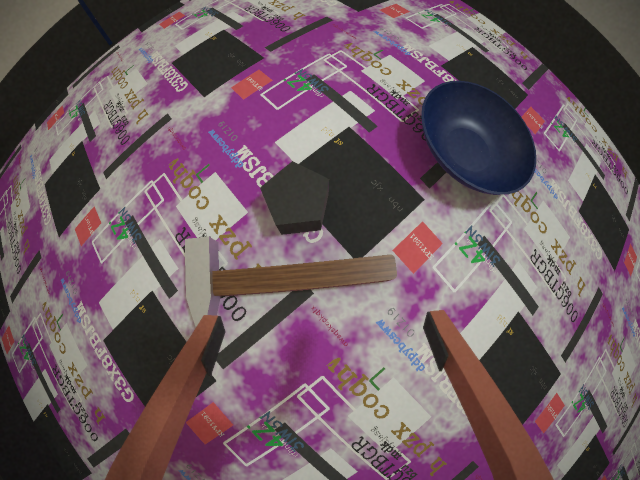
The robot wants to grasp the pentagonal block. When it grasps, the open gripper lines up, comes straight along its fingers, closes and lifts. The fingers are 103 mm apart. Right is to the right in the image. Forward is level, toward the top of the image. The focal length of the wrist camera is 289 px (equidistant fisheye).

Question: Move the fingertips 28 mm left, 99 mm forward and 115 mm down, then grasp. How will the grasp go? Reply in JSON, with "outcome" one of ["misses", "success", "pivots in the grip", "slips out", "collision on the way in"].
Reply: {"outcome": "slips out"}
